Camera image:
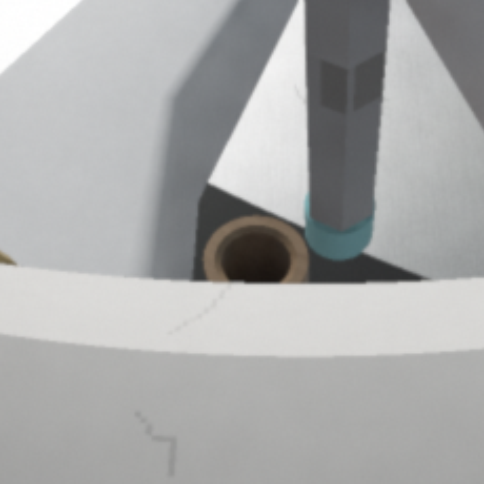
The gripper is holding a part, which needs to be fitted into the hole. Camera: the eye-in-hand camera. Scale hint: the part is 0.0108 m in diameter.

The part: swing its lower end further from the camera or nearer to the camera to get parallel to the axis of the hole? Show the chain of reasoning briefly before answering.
If it were straight, the part would be seen about 29° from end-on
It's seen about 27° from end-on
Its tail end leans 29 - 27 = 2° nearer to the camera, so its lower end points further from the camera
Answer: nearer

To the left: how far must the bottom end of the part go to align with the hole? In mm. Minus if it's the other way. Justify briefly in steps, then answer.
Lower end at (338, 233), hole at (255, 258)
Gap along the axis ≈ 7.3 mm
Pushed straight in, it lands at (337, 253)
Its miss has a component of 81.9 px to the right
Scale that way ≈ 6.02 px/mm
Offset = 81.9 / 6.02 = 13.6 mm
Answer: 13.6

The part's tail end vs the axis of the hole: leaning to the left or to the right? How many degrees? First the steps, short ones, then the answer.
Lower end at (338, 233)
50 mm back along its center line: (344, 43)
If it were straight, that would be at (350, 32)
The difference has a component of 6.6 px to the left
At about 8.37 px/mm, that's 6.6 / 8.37 = 0.8 mm
Its tail end leans asin(0.8 / 50) = 1° that way, so its lower end points to the right
Answer: left, 1°
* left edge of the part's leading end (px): (311, 234)
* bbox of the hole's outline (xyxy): [220, 230, 290, 288]
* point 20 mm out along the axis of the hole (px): (250, 199)
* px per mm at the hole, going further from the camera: 5.0
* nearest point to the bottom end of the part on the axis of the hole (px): (253, 238)
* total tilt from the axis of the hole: 2°
